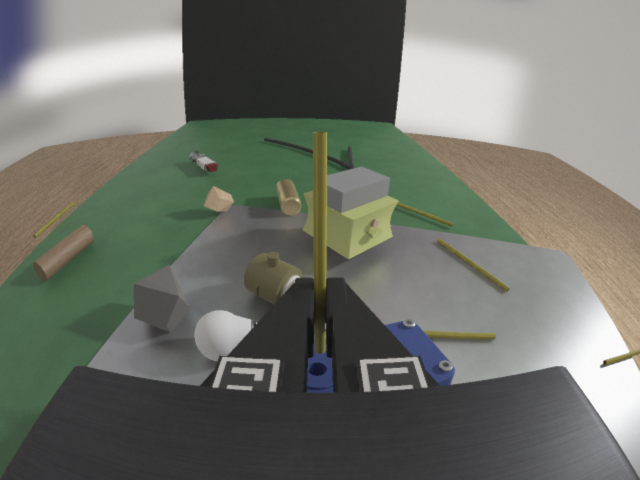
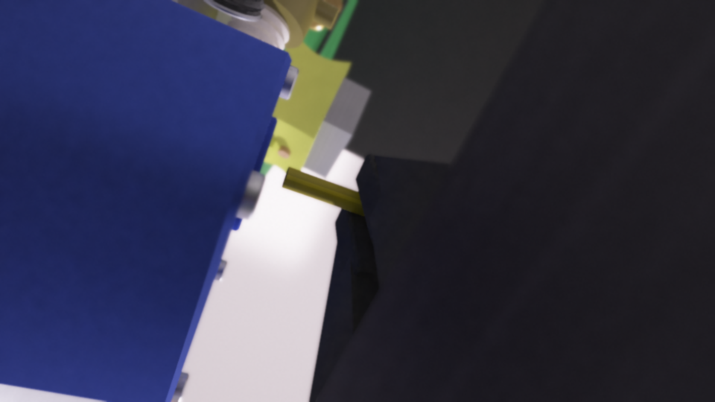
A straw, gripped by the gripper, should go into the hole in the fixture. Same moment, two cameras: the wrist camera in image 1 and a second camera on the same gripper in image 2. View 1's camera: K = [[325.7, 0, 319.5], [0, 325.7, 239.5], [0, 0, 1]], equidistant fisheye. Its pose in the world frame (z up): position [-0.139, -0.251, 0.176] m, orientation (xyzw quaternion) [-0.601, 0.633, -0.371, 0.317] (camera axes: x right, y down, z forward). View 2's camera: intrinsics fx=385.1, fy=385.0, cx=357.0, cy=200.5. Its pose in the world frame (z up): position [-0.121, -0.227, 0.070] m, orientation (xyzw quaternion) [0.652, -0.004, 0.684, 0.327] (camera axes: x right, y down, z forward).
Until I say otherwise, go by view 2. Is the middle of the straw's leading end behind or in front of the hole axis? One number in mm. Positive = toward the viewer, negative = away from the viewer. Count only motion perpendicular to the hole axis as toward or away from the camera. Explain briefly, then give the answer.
View 2: leading end at (285, 177), hole at (258, 175)
View 1: leading end at (319, 350), hole at (317, 369)
Let g be the gap along the axis, d the offset away from view 2's camera, and s the offset downward in view 2
s ≈ -1.3 mm
In view 2 it looks 5.1 mm out along the axis: 1.0 g - 0.01 d = 5.1
In view 1 it looks 8.0 mm out along the axis: 0.7 g + 0.65 d - 0.29 s = 8.0
Solving: g = 5.2 mm, d = 6.2 mm
Final answer: -6.2
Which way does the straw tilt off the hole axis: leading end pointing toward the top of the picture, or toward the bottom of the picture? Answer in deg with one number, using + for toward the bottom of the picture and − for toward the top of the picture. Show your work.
Leading end at (285, 177)
10 mm back along its center line: (331, 193)
If it were straight, that would be at (331, 193)
The difference has a component of 0.0 px toward the bottom of the picture
At about 4.82 px/mm, that's 0.0 / 4.82 = 0.0 mm
Its back end leans asin(0.0 / 10) = 0° that way
Final answer: 0
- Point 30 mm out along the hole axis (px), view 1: (316, 311)
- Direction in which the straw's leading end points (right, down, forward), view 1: [0.00, 0.92, 0.39]
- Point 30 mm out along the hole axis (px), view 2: (403, 225)
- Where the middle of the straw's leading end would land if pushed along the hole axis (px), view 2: (260, 168)
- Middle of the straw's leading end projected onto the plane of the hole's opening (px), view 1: (319, 359)
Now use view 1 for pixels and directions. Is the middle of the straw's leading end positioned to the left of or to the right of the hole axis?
Right
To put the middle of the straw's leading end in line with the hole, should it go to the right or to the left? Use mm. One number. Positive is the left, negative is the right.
1.2
